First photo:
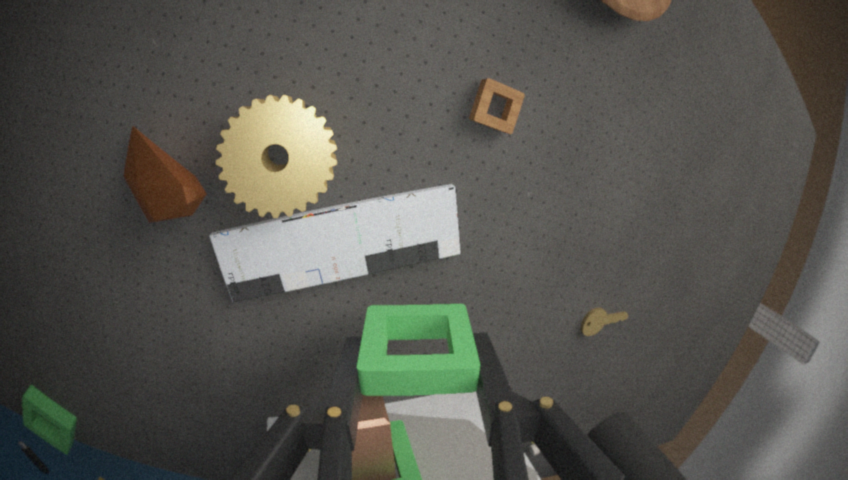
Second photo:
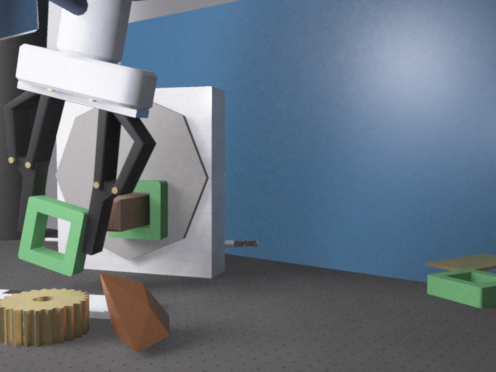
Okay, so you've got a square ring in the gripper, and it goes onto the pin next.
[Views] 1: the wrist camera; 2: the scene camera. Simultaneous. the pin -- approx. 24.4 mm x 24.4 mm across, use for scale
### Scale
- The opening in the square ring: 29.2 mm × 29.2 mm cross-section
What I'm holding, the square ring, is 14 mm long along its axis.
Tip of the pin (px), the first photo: (356, 404)
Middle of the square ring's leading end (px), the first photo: (417, 358)
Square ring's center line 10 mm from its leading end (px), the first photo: (417, 341)
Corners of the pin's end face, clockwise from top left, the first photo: (331, 391), (376, 385), (384, 418), (335, 425)
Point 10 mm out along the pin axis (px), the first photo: (353, 388)
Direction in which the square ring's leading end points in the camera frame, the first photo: [0.00, 0.93, 0.37]
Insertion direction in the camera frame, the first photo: [0.00, 0.93, 0.37]
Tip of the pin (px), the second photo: (104, 215)
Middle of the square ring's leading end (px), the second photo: (62, 233)
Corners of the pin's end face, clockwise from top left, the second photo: (92, 201), (116, 202), (116, 229), (93, 228)
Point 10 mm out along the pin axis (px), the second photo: (97, 216)
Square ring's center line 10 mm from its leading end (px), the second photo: (53, 235)
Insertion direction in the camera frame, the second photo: [0.30, -0.05, 0.95]
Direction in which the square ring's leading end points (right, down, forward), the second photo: [0.30, -0.05, 0.95]
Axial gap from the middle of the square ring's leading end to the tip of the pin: 9.2 mm
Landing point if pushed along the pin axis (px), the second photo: (69, 231)
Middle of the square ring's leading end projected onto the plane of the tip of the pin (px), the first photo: (418, 372)
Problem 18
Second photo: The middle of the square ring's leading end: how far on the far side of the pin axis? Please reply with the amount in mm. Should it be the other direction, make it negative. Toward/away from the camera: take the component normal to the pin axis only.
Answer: 33.2
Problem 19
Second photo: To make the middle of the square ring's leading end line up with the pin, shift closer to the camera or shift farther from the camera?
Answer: Closer
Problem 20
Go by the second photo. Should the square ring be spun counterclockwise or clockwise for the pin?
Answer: Counterclockwise
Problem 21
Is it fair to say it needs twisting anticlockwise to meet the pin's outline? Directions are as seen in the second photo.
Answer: Yes
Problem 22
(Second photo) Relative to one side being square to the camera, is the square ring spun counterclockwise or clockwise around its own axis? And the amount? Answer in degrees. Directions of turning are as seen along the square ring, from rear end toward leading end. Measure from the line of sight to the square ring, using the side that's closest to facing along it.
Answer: 27 degrees clockwise
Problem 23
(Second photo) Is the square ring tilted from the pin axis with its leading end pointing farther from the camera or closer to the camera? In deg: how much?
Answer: 0 degrees
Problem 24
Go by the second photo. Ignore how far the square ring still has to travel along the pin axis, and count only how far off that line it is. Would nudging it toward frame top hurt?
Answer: No
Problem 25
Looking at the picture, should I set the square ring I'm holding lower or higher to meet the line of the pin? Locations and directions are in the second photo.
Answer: higher
